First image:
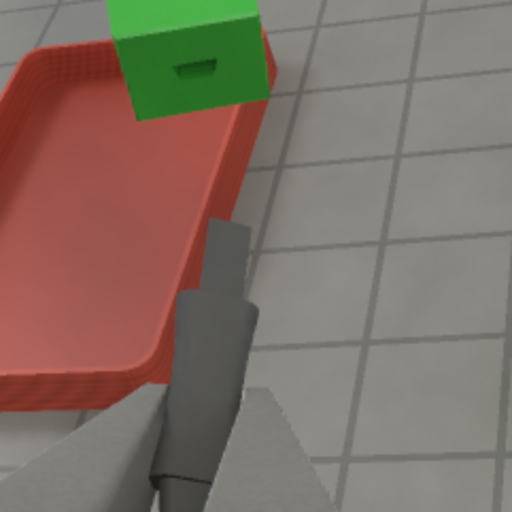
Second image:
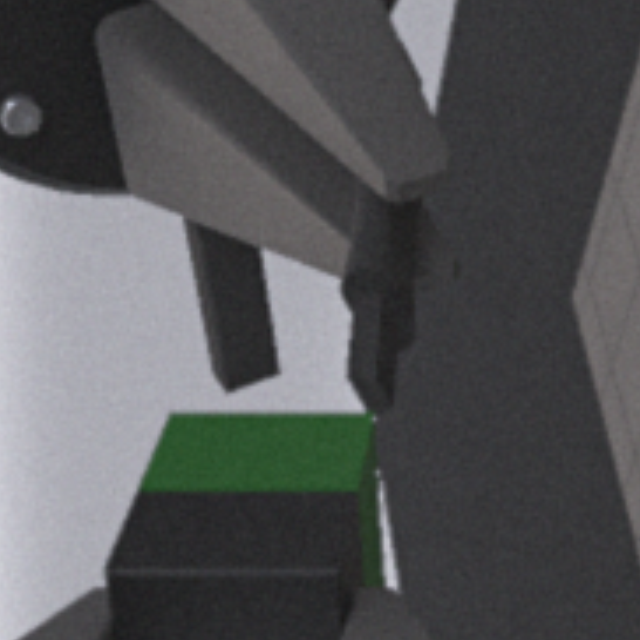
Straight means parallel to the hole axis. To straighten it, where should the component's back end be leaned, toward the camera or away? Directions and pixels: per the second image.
It should be leaned away from the camera.

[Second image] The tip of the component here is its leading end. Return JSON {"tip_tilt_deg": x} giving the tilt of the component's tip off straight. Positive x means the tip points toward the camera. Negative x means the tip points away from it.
{"tip_tilt_deg": -15}

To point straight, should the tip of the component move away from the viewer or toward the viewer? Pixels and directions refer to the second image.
toward

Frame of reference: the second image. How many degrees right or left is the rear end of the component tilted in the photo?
6° left.

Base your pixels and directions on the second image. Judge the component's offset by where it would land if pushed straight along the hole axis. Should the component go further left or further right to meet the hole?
left

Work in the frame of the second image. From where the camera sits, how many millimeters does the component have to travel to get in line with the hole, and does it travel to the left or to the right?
5 mm, to the left
